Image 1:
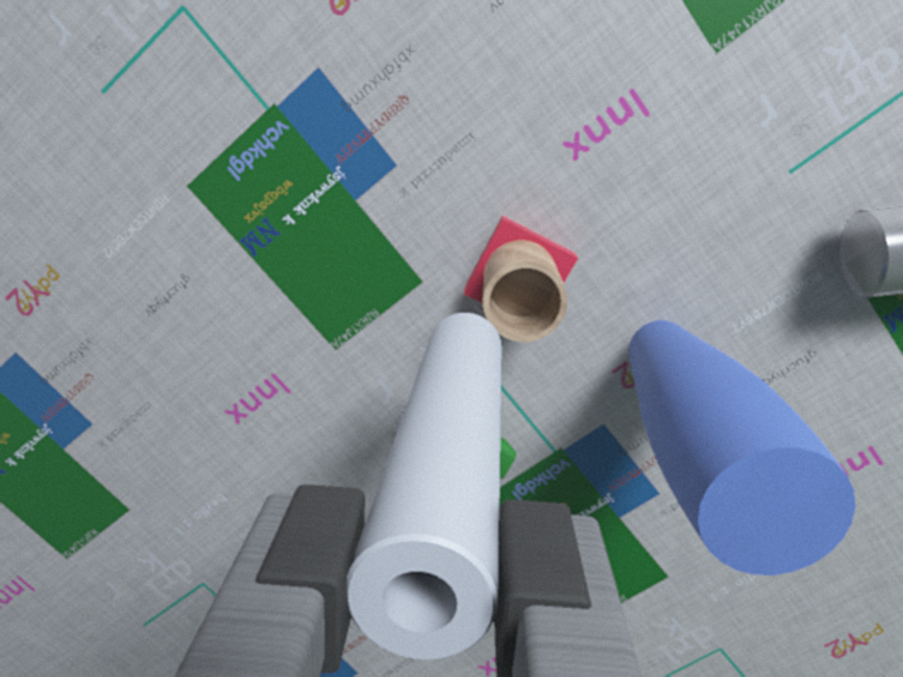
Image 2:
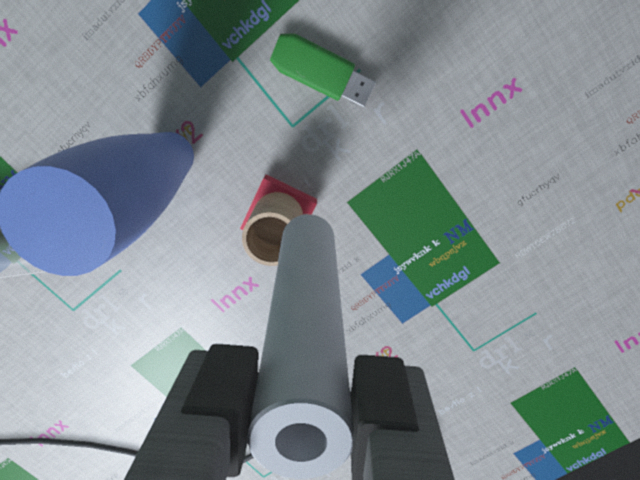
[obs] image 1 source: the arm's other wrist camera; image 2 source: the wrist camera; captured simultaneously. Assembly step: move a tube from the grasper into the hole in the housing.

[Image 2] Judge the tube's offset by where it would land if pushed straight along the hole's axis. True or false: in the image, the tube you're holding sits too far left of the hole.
False
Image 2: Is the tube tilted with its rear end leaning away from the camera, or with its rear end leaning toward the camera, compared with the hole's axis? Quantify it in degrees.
1° away
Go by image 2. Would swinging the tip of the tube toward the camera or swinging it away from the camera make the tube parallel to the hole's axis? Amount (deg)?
1° away
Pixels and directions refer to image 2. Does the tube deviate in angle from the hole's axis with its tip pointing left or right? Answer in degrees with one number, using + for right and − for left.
-2
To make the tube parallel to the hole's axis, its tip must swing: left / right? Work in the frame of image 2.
right
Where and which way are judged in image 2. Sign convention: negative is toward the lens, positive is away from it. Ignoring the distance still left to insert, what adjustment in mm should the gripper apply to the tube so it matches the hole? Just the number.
12
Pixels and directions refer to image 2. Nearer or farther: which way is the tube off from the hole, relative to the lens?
Nearer
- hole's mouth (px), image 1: [525, 302]
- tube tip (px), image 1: [464, 347]
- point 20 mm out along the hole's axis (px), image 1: [529, 324]
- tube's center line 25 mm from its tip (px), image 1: [458, 382]
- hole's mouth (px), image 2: [270, 240]
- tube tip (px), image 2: [308, 238]
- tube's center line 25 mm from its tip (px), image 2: [307, 266]
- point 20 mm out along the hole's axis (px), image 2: [264, 258]
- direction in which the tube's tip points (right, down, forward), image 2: [-0.01, -0.39, 0.92]
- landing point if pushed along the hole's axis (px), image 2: [310, 223]
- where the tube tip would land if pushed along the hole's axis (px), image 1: [466, 326]
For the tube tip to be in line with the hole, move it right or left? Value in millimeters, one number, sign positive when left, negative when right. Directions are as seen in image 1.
-18
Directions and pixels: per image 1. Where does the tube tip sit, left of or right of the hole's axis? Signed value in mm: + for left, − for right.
18
